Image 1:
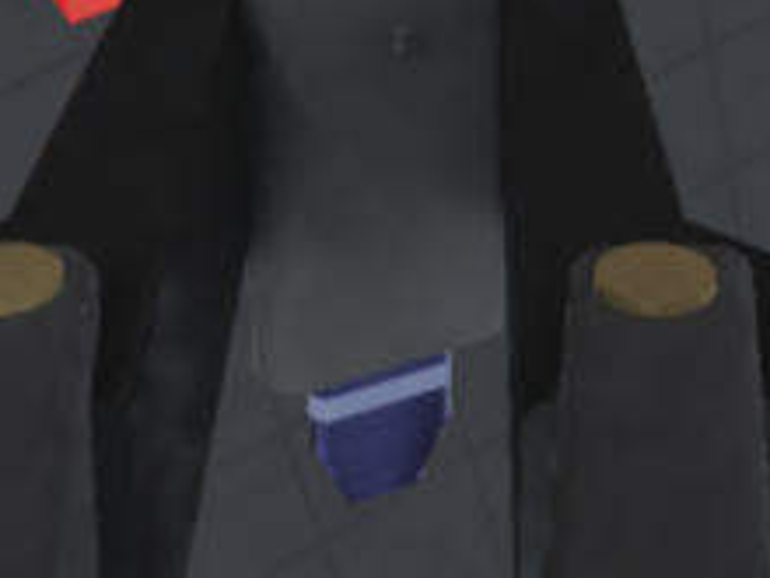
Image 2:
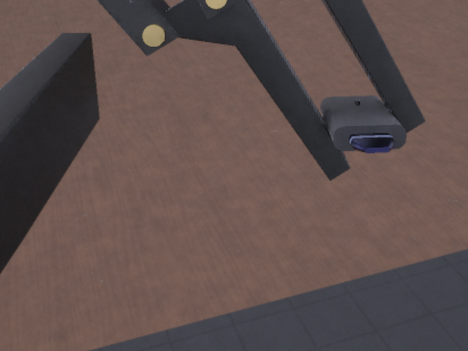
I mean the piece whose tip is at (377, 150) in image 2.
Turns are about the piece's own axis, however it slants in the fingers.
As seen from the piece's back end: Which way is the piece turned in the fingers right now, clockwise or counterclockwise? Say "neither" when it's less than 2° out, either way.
counterclockwise
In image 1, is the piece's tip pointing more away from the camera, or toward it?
away
